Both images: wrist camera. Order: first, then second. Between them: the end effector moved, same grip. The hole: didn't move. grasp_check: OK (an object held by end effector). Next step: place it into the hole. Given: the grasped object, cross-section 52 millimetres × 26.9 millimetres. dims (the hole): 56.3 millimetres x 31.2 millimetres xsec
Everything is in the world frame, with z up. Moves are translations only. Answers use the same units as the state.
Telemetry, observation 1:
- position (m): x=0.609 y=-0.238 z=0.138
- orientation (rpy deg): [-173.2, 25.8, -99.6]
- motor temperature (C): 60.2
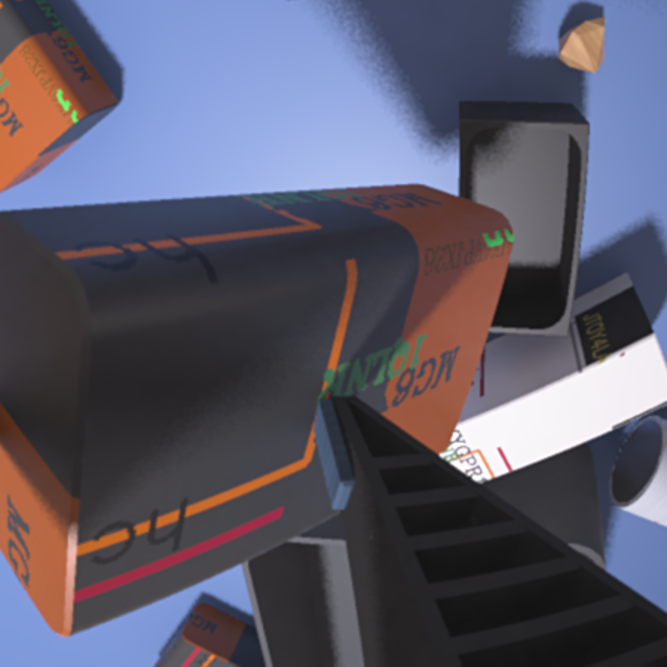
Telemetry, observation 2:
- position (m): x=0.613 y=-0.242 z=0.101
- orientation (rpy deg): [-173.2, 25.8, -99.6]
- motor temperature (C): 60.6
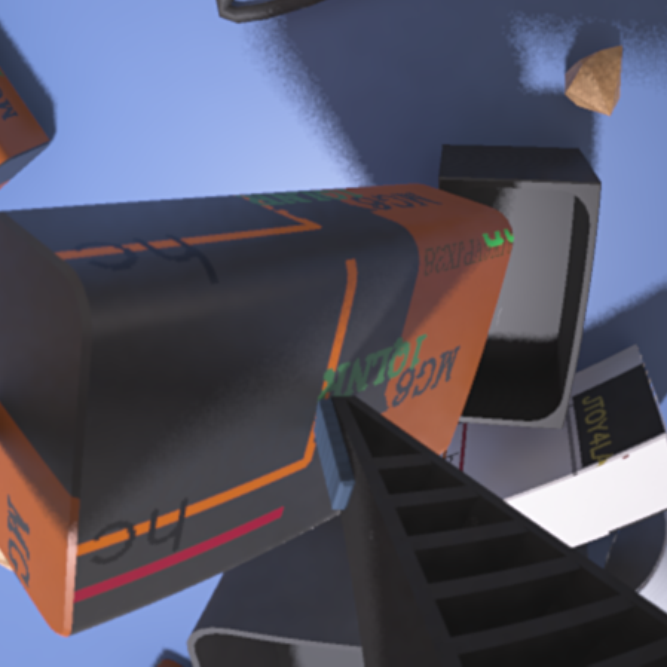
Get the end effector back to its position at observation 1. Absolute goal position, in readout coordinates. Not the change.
x=0.609 y=-0.238 z=0.138
